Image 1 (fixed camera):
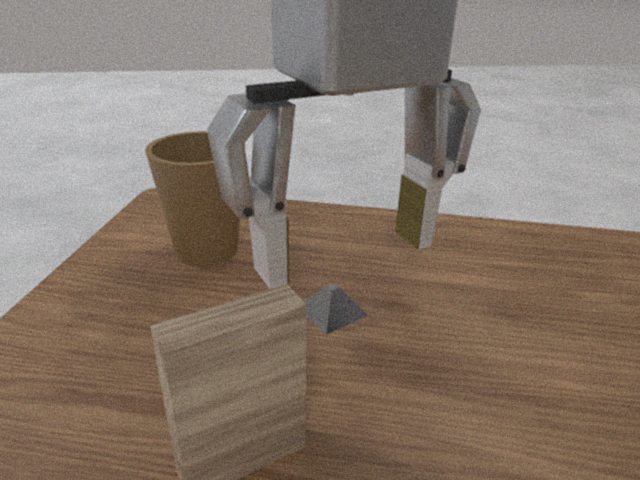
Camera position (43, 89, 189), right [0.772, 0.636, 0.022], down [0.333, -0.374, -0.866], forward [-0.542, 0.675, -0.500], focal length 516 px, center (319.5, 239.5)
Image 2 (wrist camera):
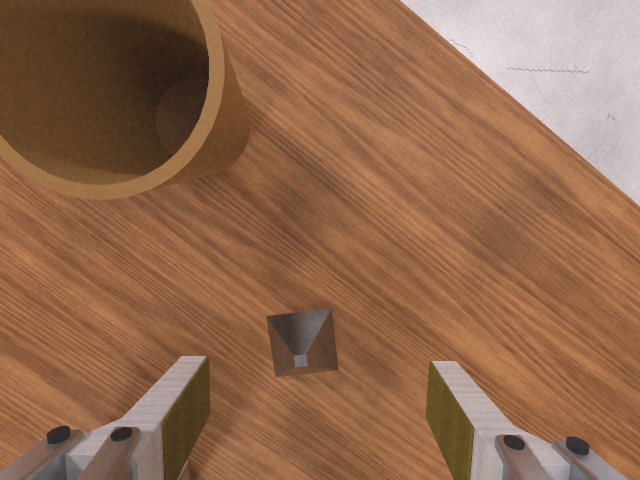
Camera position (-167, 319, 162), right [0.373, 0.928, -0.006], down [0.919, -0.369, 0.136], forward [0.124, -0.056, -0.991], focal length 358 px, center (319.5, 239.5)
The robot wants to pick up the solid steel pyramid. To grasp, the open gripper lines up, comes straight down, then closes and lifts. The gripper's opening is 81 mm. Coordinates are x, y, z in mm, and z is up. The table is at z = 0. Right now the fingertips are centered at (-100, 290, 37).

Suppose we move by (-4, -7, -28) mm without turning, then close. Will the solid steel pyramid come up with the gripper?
No

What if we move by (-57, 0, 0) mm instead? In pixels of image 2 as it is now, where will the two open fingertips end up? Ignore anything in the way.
(143, 245) and (372, 249)

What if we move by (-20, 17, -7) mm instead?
(234, 315) and (446, 319)

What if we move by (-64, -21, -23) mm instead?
(118, 240) and (311, 244)
